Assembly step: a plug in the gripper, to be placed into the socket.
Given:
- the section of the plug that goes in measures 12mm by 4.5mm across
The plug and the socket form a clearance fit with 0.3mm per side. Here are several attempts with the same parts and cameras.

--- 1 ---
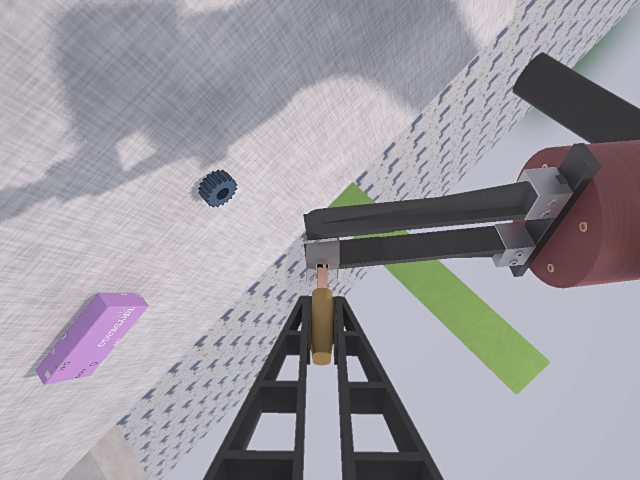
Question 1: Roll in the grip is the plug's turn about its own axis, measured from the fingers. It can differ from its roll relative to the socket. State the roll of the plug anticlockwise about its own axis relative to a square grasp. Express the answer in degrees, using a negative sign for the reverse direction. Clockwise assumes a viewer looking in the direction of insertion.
0
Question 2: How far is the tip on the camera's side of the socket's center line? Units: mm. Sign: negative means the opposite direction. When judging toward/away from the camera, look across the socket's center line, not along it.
0
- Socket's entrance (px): [322, 271]

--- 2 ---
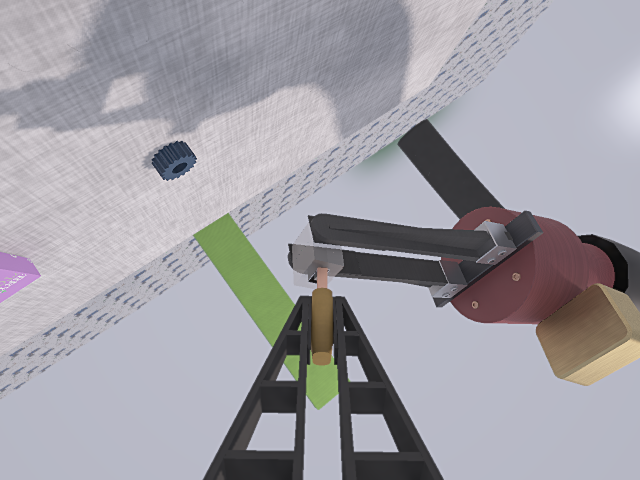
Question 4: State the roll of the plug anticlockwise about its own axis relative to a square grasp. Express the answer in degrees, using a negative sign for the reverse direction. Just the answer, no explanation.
0
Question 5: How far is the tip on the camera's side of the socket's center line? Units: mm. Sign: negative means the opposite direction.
1
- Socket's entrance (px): [318, 275]

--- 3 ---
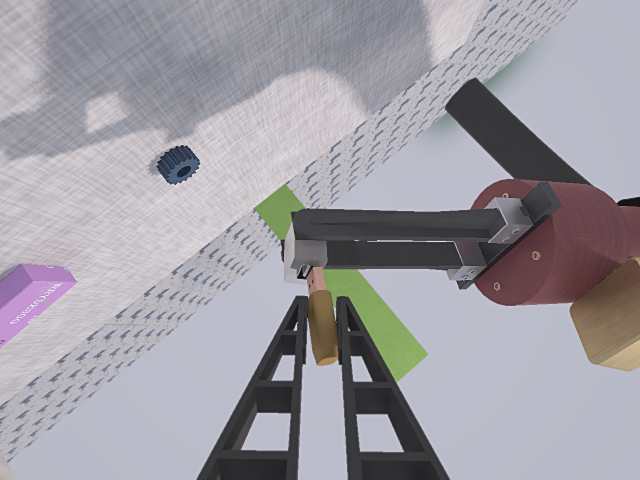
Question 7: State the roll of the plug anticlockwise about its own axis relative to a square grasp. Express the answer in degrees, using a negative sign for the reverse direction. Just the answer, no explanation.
-15
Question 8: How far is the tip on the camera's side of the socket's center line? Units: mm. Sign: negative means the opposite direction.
1
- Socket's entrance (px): [304, 272]

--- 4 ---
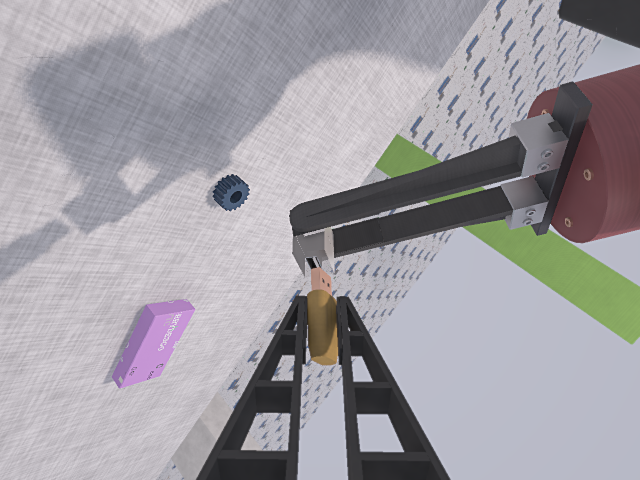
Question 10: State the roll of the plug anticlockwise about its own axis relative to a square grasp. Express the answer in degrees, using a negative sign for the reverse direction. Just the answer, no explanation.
29
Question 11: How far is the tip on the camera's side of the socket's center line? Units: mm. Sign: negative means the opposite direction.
2
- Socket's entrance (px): [314, 264]
